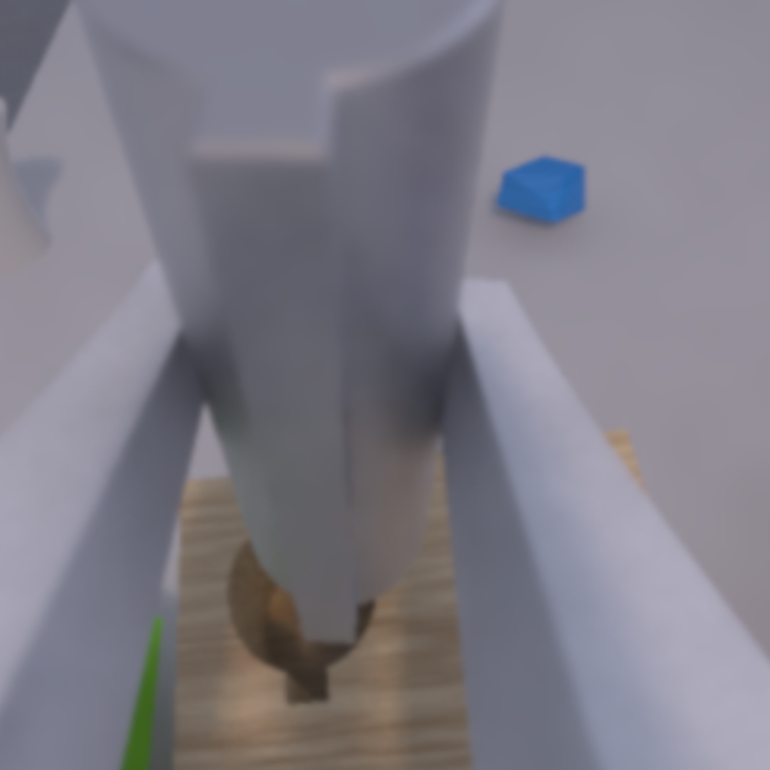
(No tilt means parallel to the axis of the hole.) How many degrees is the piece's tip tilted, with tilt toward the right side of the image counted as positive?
-5°

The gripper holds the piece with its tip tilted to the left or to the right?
The tip is tilted to the left.

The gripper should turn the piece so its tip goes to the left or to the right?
So the tip goes to the right.

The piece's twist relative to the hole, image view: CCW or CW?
CW

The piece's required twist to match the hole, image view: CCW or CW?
CCW

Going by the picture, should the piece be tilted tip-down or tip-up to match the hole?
tip-up

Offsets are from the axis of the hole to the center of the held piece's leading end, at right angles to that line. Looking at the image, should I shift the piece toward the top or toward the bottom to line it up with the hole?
Shift it toward the bottom of the image.

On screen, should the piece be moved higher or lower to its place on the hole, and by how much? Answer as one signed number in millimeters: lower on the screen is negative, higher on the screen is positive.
-3.7 mm

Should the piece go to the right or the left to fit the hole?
It should go to the left.
